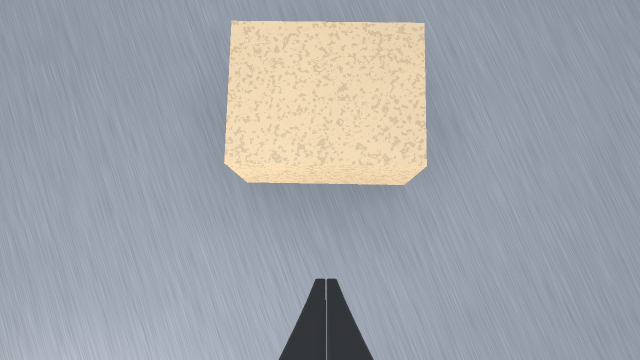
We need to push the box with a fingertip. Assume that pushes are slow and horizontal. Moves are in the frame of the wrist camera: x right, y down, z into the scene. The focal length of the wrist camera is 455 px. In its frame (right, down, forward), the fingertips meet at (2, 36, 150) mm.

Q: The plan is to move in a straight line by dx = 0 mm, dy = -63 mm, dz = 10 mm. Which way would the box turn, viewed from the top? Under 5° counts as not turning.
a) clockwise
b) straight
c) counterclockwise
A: b

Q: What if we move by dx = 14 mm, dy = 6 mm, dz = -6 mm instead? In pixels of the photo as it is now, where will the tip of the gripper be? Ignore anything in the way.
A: (371, 315)

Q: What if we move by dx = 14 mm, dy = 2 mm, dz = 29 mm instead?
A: (361, 277)

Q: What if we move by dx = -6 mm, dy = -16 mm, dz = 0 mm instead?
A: (308, 242)
